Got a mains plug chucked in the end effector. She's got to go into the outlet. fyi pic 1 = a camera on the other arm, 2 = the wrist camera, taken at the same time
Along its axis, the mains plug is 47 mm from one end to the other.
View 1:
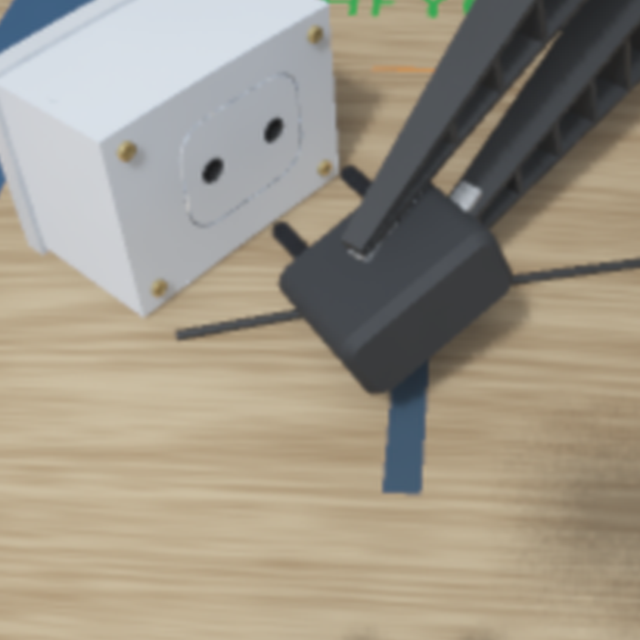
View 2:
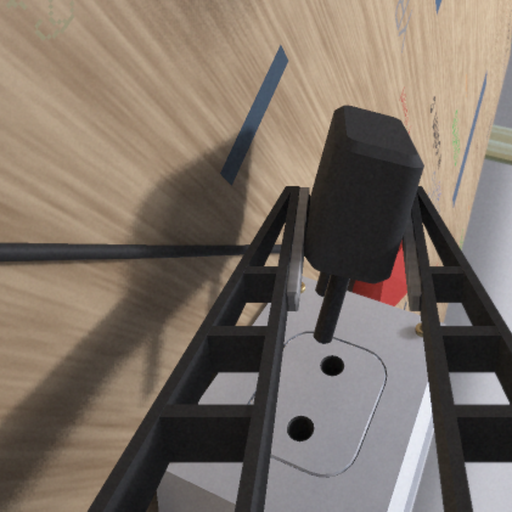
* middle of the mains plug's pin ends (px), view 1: [313, 200]
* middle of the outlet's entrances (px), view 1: [244, 150]
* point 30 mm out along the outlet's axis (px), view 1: [341, 203]
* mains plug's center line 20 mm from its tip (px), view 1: [360, 246]
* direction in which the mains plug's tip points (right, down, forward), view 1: [-0.49, -0.64, 0.60]
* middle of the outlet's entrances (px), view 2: [317, 395]
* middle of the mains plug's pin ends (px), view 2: [322, 314]
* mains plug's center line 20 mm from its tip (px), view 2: [344, 237]
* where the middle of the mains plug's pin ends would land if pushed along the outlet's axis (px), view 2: [318, 386]
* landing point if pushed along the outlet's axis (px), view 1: [236, 157]
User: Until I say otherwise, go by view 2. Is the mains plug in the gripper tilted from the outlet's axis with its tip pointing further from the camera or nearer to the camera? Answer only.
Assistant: nearer
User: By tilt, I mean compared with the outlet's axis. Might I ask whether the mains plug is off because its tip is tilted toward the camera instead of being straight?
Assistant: Yes
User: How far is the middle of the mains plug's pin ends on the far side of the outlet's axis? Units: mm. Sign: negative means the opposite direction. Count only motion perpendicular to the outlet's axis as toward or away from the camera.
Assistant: 2.5
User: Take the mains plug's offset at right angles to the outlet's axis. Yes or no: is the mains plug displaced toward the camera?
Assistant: No
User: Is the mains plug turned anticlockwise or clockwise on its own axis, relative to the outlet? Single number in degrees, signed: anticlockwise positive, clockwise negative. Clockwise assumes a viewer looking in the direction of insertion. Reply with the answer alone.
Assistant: 21
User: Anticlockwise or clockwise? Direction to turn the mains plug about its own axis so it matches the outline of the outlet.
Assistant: clockwise
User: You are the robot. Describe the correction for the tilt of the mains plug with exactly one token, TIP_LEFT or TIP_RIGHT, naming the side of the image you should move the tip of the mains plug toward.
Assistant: TIP_RIGHT
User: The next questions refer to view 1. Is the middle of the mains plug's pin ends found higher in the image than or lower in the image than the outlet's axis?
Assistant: lower
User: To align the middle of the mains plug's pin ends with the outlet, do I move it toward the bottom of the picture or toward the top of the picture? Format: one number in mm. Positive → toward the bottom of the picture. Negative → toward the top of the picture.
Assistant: -2.3
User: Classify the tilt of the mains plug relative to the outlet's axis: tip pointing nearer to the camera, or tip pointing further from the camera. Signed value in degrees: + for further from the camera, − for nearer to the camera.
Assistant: 16
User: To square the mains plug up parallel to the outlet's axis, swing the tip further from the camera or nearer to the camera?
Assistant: nearer
